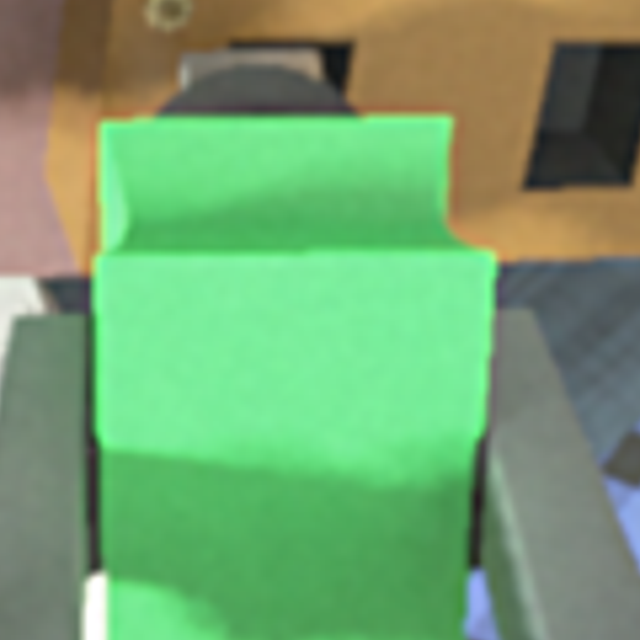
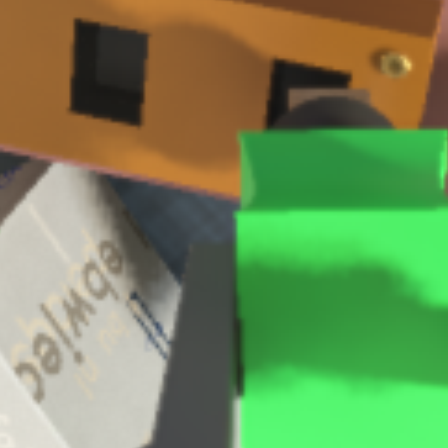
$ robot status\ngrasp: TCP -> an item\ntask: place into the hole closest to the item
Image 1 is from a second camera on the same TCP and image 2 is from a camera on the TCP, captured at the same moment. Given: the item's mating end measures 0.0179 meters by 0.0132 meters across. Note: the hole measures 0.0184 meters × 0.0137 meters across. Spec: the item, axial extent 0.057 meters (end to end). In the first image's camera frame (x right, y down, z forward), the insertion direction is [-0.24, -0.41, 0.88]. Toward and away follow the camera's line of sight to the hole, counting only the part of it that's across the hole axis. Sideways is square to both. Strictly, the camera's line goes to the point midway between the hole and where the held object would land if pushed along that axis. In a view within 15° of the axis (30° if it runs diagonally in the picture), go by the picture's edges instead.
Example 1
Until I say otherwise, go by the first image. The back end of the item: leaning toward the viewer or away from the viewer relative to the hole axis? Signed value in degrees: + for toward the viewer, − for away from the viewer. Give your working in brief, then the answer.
Tip at (247, 128)
50 mm back along its center line: (282, 438)
If it were straight, that would be at (425, 445)
The difference has a component of 65.5 px toward the viewer
At about 9.79 px/mm, that's 65.5 / 9.79 = 6.7 mm
Its back end leans asin(6.7 / 50) = 8° that way, so its tip points away from the viewer
Final answer: 8
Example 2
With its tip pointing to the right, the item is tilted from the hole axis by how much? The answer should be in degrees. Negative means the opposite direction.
11
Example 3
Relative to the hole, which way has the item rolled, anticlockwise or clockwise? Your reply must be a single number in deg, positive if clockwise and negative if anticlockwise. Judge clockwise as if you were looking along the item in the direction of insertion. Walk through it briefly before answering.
Across its tip, its midline runs from (185, 129) to (310, 127)
Matched to the hole, that would run from (185, 122) to (309, 134)
So it's rolled about 7° anticlockwise
Final answer: -7
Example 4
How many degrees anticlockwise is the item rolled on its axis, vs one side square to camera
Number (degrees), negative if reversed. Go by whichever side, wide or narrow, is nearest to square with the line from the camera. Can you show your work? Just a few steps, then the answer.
Across its tip, its midline runs from (185, 129) to (310, 127)
Square to the camera, that would run from (185, 135) to (309, 121)
So it's rolled about 6° clockwise
Final answer: -6
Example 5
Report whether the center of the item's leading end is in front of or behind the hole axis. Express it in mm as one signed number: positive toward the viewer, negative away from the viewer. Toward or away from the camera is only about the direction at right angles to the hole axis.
3.6
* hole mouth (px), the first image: (280, 120)
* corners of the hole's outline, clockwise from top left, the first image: (228, 40), (357, 40), (329, 196), (205, 199)
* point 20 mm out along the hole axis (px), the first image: (342, 224)
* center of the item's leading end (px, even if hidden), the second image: (327, 134)
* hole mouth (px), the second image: (305, 114)
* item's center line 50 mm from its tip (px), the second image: (347, 320)
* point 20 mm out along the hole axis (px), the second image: (280, 167)
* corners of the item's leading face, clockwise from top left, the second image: (290, 89), (366, 88), (363, 177), (290, 178)
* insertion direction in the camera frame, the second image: [0.21, -0.35, 0.92]
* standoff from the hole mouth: 3.5 mm
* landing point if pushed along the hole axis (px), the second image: (331, 125)
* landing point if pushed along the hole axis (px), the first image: (238, 111)
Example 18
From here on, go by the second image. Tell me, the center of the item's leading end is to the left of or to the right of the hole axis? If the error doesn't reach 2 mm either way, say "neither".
right
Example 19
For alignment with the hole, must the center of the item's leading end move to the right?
no
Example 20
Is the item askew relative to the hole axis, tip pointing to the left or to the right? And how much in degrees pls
left, 13°
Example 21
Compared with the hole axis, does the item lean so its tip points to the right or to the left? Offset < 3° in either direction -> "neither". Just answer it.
left
